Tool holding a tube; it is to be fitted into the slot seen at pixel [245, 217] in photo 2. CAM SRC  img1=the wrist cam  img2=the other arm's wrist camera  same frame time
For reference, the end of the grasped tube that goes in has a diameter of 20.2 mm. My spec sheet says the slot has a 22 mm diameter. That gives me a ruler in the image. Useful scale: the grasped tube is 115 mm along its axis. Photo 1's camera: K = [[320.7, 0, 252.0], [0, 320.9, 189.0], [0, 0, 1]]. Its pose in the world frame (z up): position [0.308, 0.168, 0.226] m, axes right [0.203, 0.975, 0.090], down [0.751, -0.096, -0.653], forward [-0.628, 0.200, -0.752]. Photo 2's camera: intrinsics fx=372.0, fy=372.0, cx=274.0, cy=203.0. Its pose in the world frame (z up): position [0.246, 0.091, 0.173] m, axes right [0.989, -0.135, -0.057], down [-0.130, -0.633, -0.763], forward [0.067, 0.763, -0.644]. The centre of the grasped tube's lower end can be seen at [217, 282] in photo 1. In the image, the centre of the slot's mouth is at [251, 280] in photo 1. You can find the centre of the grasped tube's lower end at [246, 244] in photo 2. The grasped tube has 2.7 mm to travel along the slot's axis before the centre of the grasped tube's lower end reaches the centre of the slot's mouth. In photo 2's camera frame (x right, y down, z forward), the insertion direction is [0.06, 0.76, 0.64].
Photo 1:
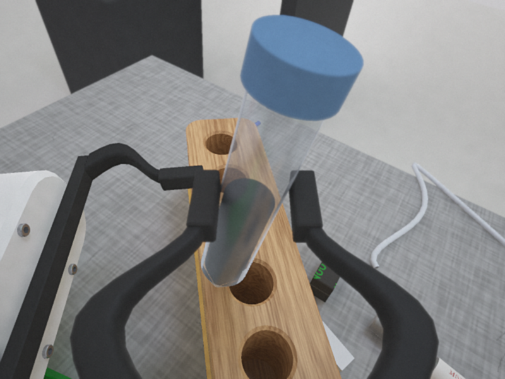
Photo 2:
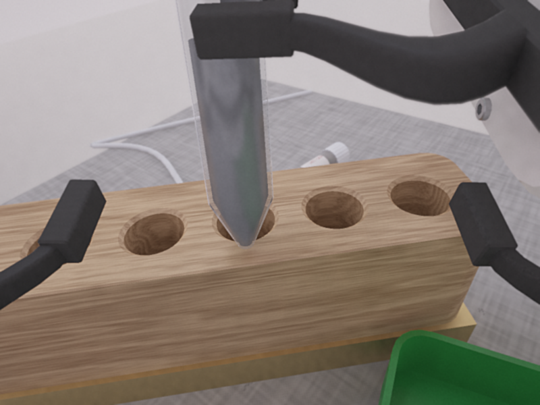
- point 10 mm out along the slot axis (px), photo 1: [253, 271]
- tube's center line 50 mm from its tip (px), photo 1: [240, 221]
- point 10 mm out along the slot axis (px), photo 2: [242, 197]
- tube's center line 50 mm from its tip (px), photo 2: [229, 93]
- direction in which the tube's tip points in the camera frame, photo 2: [0.05, 0.85, 0.52]
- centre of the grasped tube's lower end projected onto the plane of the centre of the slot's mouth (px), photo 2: [246, 249]
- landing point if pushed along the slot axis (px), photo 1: [217, 284]

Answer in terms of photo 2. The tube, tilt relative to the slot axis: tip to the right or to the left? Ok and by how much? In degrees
left, 1.9 deg

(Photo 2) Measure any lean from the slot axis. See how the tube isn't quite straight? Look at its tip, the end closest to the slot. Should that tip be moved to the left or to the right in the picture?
Right

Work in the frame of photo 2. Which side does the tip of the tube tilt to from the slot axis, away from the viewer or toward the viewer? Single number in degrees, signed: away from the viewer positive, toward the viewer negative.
-8.6

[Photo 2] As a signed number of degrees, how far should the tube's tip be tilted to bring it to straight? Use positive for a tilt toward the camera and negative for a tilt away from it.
-8.6°

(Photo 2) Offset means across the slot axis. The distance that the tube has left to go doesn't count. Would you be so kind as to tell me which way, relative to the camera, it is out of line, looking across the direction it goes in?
Toward the camera
